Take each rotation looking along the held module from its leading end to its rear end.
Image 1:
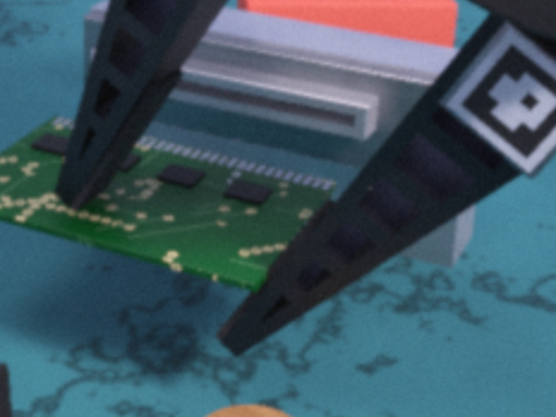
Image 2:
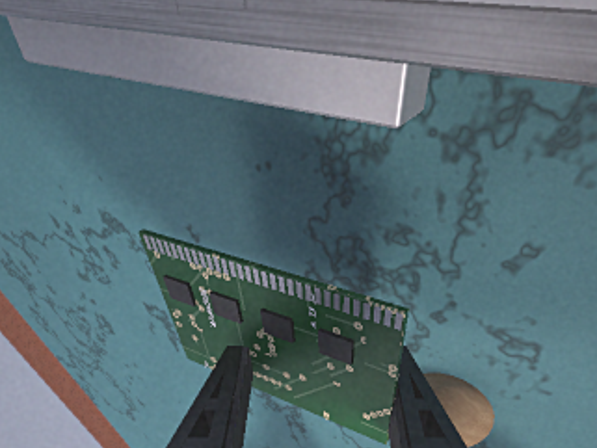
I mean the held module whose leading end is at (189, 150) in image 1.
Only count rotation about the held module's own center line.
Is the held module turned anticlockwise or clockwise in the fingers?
clockwise
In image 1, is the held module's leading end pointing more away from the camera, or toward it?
away
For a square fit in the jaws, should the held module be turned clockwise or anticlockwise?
anticlockwise
